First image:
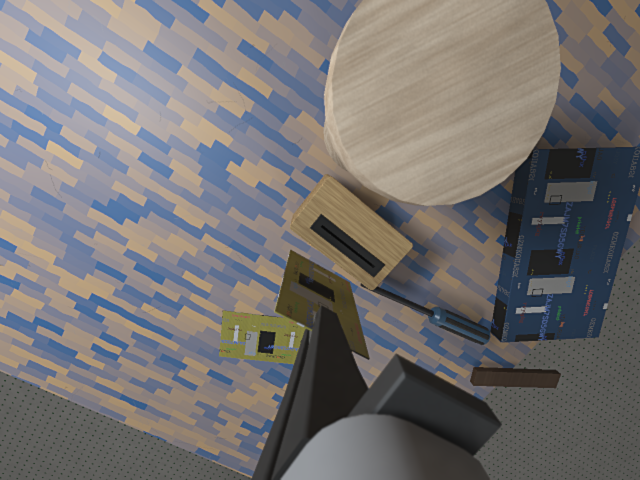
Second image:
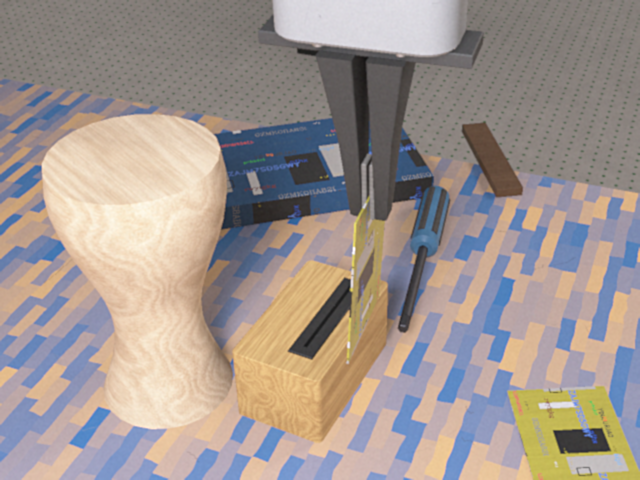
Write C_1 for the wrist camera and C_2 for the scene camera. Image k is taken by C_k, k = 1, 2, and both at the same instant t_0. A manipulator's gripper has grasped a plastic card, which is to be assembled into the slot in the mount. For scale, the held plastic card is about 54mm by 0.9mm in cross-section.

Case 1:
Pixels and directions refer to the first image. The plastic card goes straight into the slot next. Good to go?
Not yet. Swing the plastic card's rear end 2° to the right, pivoting on its tip. Twist it 8° clockwise, as seen from its rear end. Shift the plastic card 25.3 mm to the right and 6.6 mm toward the viewer. Then slide it straight in.
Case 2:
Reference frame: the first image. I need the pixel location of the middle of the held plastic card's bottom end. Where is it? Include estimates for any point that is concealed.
[320, 266]
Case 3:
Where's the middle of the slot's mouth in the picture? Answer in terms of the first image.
[348, 247]
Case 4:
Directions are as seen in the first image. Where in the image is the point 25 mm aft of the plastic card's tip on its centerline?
[321, 280]
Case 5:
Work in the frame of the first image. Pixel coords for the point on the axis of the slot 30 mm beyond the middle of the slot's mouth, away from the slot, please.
[354, 259]
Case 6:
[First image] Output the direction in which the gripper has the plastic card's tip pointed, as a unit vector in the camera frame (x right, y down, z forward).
[-0.02, -0.30, 0.95]
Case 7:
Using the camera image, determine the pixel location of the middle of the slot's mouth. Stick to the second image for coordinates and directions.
[329, 315]
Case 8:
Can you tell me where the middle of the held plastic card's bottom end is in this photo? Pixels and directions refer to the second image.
[363, 329]
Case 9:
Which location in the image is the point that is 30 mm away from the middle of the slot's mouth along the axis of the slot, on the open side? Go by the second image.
[328, 271]
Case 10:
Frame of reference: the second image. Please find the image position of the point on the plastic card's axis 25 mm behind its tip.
[366, 292]
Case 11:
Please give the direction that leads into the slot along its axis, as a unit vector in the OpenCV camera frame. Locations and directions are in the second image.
[0.02, 0.81, 0.59]
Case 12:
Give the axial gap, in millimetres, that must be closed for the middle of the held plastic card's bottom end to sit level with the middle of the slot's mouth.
6.7 mm
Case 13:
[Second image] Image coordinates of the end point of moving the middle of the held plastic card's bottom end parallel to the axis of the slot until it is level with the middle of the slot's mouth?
[363, 338]
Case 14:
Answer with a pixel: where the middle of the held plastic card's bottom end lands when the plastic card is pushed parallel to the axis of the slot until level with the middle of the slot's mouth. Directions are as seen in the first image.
[320, 263]
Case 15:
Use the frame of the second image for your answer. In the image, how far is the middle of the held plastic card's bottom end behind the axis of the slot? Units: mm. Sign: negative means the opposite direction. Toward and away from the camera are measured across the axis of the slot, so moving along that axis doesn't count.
-18.9
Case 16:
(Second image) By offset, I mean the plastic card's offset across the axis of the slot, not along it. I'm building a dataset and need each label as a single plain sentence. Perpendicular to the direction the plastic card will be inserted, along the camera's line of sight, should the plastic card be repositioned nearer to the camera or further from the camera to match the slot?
It should be repositioned further from the camera.
